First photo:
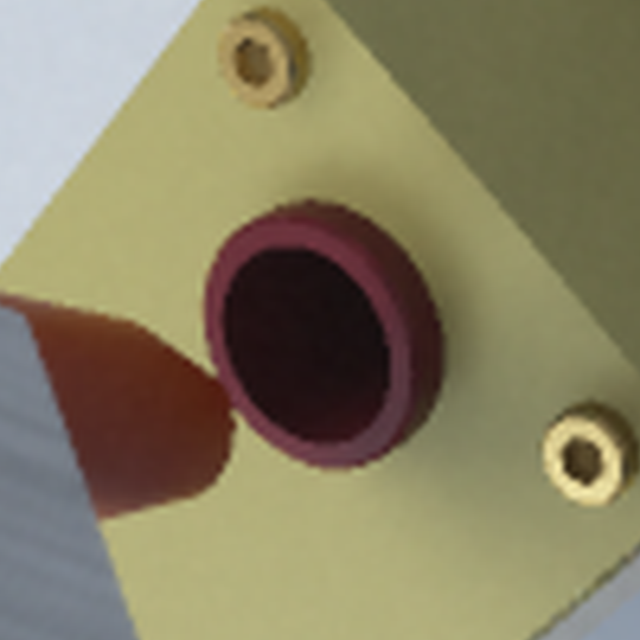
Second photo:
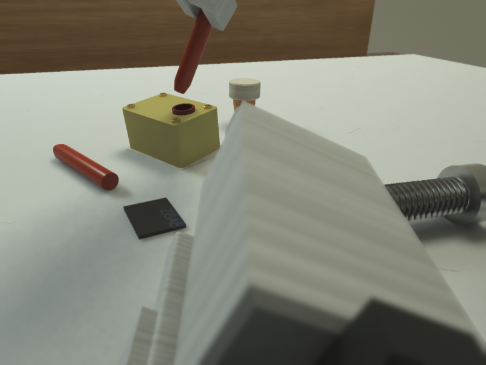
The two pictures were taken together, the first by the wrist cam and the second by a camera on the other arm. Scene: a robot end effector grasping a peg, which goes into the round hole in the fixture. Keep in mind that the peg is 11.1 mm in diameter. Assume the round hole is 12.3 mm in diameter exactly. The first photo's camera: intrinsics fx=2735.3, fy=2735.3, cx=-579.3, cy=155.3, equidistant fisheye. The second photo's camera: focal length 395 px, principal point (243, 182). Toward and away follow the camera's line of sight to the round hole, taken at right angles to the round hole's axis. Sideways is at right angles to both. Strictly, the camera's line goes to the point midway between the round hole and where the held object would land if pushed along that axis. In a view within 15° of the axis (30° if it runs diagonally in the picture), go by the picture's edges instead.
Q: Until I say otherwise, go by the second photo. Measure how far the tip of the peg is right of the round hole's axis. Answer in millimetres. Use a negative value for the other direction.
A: -1.5
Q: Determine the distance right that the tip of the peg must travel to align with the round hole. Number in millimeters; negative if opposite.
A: 1.5
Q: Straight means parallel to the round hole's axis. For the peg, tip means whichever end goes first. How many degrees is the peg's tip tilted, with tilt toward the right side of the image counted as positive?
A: -27°
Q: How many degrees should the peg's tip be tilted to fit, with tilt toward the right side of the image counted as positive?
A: 27°
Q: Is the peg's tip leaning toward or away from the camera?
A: It's leaning toward the camera.
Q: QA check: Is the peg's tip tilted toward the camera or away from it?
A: The tip is tilted 5° toward the camera.
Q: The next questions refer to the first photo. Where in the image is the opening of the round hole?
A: (304, 345)
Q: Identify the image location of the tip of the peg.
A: (187, 434)
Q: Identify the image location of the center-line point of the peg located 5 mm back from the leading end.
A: (125, 423)
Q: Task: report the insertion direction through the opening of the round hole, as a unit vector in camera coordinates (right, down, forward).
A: [0.79, -0.29, 0.54]
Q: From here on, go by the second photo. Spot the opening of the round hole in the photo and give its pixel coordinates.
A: (183, 107)
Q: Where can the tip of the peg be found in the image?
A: (179, 91)
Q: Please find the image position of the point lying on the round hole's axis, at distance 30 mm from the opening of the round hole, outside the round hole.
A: (177, 62)
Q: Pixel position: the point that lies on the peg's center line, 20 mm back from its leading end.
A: (189, 62)
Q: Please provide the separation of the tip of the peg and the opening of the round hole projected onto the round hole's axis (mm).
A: 10.7
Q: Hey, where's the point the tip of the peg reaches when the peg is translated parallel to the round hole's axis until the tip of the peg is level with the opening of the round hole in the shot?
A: (181, 106)
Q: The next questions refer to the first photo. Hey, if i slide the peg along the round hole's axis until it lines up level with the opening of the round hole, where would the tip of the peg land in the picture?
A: (298, 369)
